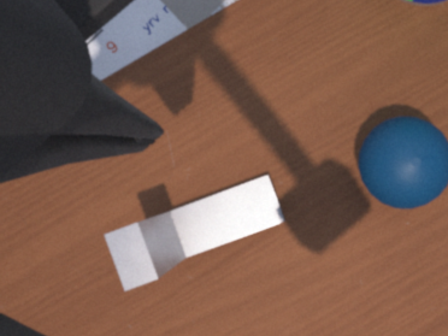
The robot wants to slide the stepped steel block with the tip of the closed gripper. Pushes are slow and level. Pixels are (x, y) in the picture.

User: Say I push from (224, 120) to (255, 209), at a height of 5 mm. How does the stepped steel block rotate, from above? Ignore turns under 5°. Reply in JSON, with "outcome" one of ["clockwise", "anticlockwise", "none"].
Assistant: {"outcome": "clockwise"}
